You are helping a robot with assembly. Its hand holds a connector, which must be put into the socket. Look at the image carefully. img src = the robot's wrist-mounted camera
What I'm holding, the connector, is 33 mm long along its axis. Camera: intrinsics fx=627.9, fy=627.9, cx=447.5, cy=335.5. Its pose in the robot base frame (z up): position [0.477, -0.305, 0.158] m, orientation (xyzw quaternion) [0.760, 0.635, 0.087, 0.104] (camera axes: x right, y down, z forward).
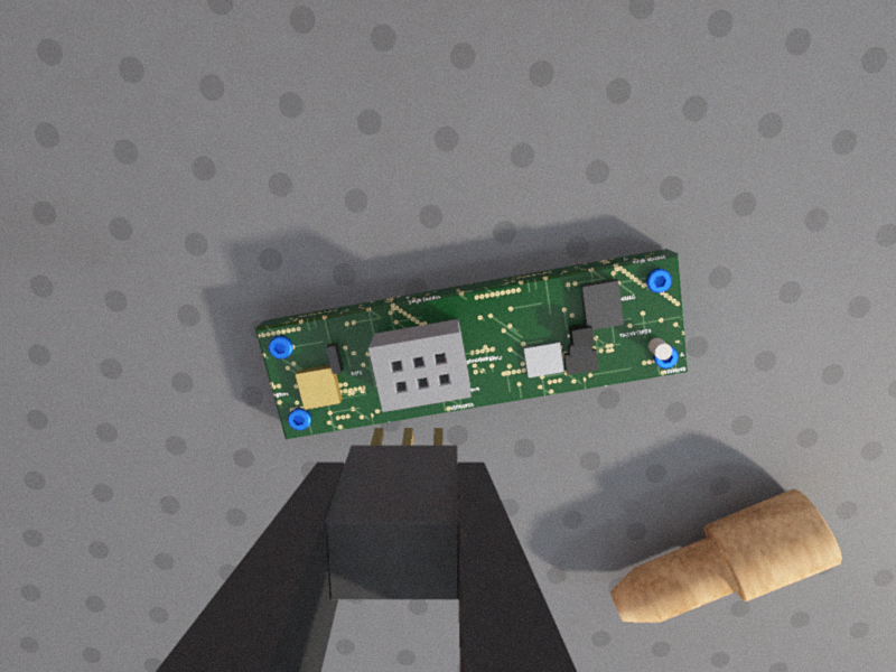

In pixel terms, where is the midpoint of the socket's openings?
(420, 372)

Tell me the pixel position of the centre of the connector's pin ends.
(409, 445)

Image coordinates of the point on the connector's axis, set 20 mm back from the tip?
(400, 507)

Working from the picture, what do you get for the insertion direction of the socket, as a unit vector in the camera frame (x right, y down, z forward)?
[0.00, -0.27, 0.96]

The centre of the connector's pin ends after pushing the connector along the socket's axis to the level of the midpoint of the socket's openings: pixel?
(418, 375)

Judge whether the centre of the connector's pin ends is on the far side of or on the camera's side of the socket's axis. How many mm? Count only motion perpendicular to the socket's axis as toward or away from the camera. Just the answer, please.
1 mm to the far side

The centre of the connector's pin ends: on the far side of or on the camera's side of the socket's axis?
Far side

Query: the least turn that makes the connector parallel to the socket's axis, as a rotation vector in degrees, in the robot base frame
[0, 0, 0]

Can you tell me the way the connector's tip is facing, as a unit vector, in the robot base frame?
[0.00, 0.00, -1.00]

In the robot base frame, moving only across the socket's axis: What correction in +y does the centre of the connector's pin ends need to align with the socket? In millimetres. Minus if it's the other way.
0

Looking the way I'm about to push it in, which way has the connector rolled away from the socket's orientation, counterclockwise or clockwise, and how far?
Clockwise, 10°.

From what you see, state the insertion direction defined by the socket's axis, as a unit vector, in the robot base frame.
[0.00, 0.00, -1.00]

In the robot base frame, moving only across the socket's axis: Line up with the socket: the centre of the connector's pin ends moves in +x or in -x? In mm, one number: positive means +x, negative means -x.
-1
